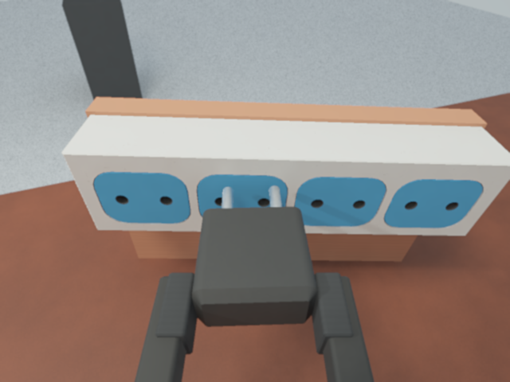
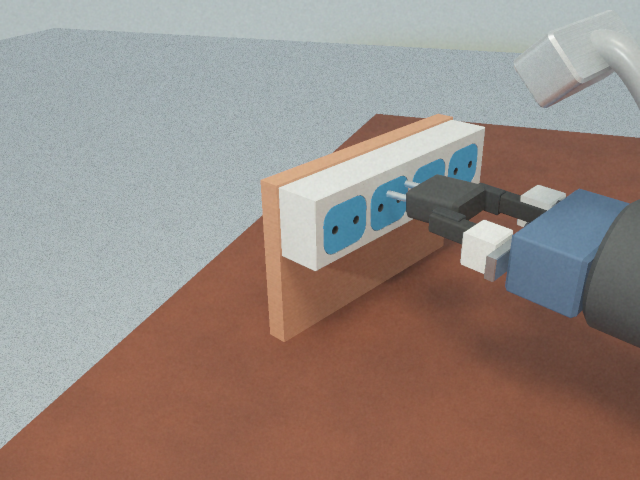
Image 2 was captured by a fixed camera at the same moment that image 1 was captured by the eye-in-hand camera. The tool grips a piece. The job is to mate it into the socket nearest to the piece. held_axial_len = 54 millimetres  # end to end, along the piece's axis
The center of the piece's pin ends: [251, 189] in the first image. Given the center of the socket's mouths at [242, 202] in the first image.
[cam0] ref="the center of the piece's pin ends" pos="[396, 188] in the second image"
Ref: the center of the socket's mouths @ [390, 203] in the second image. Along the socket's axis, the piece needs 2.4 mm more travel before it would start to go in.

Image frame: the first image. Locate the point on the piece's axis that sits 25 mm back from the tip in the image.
[252, 235]
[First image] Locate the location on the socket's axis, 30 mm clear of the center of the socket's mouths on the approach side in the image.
[241, 259]
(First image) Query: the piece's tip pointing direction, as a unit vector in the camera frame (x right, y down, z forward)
[-0.03, -0.65, 0.76]
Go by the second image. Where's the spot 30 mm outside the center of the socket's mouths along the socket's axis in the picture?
[428, 216]
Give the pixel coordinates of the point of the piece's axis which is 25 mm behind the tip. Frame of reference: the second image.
[429, 197]
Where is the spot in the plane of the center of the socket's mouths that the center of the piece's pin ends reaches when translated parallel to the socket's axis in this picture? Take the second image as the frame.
[393, 187]
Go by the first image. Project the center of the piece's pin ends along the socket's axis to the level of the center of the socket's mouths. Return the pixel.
[251, 185]
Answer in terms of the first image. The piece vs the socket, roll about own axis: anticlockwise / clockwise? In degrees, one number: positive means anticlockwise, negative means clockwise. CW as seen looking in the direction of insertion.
2
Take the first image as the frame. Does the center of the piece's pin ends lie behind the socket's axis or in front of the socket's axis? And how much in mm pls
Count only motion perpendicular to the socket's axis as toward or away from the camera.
In front, 9.8 mm
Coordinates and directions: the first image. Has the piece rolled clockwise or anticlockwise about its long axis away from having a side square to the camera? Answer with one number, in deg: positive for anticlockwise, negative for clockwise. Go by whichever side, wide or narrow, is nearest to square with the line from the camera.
-1
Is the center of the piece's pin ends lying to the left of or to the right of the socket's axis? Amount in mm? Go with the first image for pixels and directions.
Right, 3.8 mm
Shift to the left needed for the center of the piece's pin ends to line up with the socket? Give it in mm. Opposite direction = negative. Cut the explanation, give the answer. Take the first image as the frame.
3.8
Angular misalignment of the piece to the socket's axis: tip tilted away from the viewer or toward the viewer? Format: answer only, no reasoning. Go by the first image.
Away
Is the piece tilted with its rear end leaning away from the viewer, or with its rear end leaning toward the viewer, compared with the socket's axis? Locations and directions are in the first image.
Toward
